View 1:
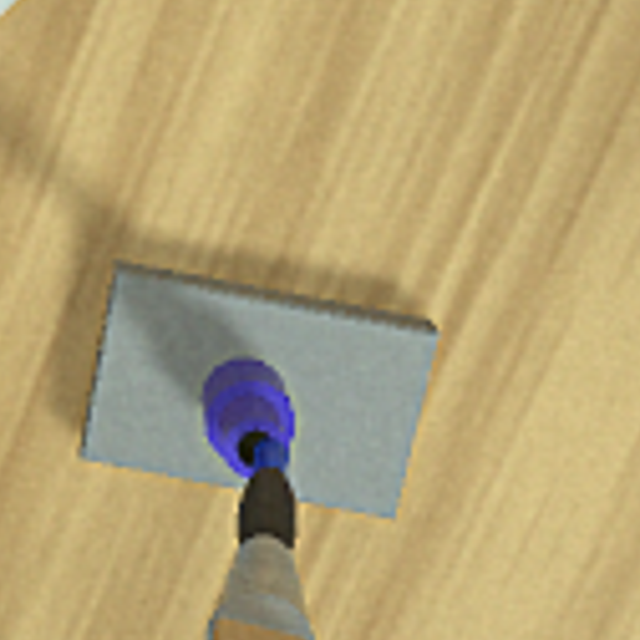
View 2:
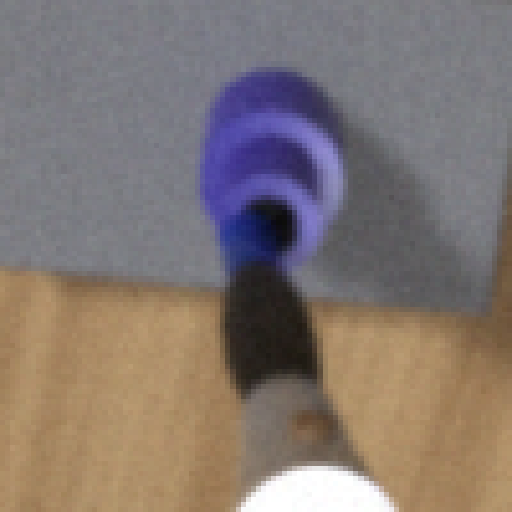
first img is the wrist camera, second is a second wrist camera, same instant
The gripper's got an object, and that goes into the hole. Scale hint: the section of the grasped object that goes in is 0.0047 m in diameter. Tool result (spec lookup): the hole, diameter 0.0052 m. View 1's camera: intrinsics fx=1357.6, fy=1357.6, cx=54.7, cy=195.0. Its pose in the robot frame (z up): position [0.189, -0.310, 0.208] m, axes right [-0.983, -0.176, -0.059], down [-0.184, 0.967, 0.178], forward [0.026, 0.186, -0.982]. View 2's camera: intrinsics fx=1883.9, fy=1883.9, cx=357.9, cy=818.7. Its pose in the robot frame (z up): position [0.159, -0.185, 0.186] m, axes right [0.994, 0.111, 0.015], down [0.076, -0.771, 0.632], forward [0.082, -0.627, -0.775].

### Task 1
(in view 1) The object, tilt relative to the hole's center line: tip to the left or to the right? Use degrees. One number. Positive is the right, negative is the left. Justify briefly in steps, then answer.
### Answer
Tip at (271,453)
30 mm back along its center line: (265,549)
If it were straight, that would be at (296,550)
The difference has a component of 30.0 px to the left
At about 8.84 px/mm, that's 30.0 / 8.84 = 3.4 mm
Its tail end leans asin(3.4 / 30) = 7° that way, so its tip points to the right
Answer: 7
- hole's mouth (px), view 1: (256,449)
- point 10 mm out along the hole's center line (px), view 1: (262,477)
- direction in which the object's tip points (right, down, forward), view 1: [0.18, -0.18, 0.97]
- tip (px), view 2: (246,237)
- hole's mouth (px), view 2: (268,226)
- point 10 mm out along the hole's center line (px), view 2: (265,274)
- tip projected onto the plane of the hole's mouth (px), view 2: (247,229)
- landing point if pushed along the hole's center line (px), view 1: (269,448)
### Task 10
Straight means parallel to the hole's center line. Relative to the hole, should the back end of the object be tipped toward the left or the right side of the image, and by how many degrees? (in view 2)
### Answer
Toward the left side, 7 degrees
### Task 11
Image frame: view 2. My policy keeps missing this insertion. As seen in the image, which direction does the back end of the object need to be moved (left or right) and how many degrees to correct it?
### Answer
Left, 7 degrees
